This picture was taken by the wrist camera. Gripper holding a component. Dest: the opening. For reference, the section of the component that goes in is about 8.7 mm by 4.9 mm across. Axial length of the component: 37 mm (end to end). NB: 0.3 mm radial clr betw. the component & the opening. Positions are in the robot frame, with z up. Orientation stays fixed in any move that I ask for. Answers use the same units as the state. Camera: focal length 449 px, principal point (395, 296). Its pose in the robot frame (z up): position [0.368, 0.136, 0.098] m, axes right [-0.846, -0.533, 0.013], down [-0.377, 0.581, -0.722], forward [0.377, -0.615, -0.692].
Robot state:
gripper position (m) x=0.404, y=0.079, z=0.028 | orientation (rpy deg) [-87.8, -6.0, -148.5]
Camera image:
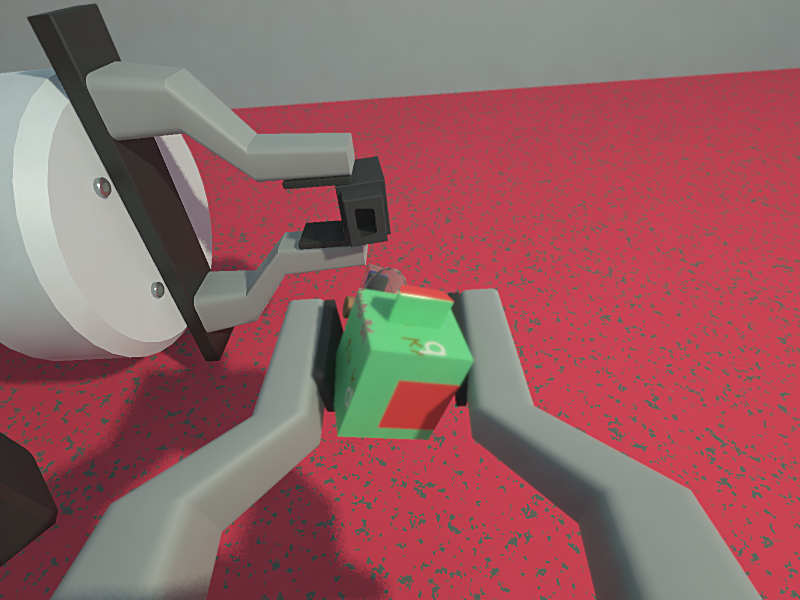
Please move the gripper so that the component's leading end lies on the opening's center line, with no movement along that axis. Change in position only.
x=-0.001, y=-0.001, z=0.002

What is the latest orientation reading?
[-87.8, -6.0, -148.5]

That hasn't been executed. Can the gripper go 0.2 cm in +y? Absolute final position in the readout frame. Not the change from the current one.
x=0.404, y=0.081, z=0.028
